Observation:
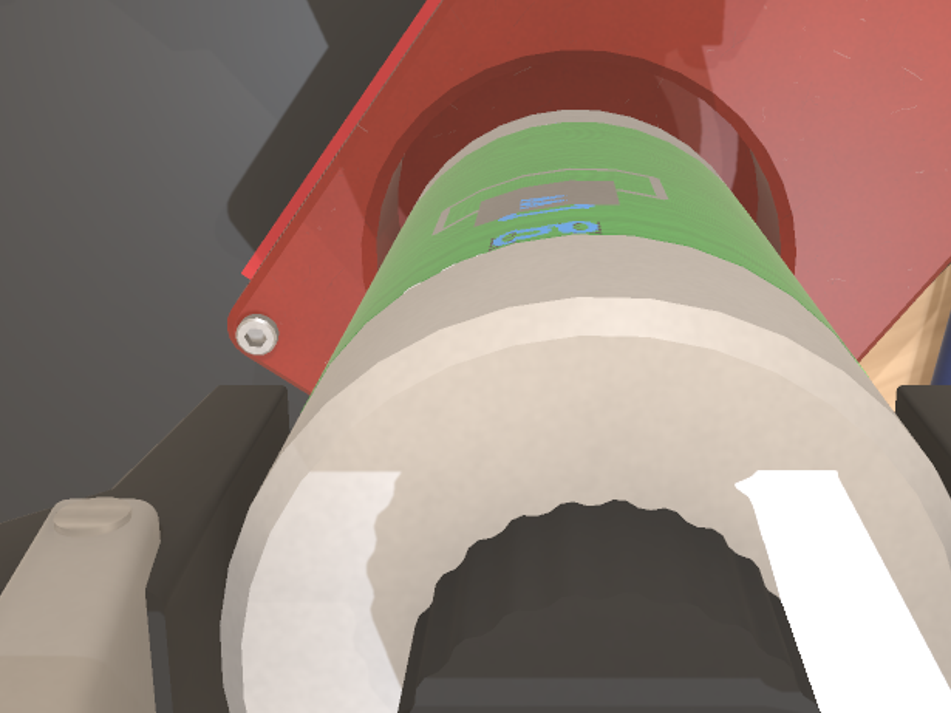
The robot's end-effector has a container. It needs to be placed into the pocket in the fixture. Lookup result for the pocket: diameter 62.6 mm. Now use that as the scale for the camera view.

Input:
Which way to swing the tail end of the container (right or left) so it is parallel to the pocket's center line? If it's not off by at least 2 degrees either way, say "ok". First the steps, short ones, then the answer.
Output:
Leading end at (576, 287)
50 mm back along its center line: (584, 411)
If it were straight, that would be at (577, 461)
The difference has a component of 7.5 px right
At about 9.07 px/mm, that's 7.5 / 9.07 = 0.8 mm
Its tail end leans asin(0.8 / 50) = 1° that way, so its leading end points left
Answer: ok

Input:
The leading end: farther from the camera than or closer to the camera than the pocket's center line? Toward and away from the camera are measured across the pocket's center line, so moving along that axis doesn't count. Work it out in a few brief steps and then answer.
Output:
Leading end at (576, 287), pocket at (578, 265)
Gap along the axis ≈ 5.4 mm
Pushed straight in, it lands at (576, 274)
Its miss has a component of 9.0 px farther from the camera
Scale that way ≈ 6.05 px/mm
Offset = 9.0 / 6.05 = 1.5 mm
Answer: Farther

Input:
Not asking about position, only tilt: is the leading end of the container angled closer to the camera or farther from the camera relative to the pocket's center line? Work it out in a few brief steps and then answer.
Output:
If it were straight, the container would be seen about 23° from end-on
It's seen about 16° from end-on
Its tail end leans 23 - 16 = 7° closer to the camera, so its leading end points farther from the camera
Answer: Farther
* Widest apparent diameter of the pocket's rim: 407 px
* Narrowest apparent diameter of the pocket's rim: 378 px
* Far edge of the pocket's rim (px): (579, 444)
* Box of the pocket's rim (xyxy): [375, 64, 782, 444]
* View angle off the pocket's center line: 22 degrees
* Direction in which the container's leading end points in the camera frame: [0.00, -0.24, 0.97]
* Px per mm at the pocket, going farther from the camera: 6.1
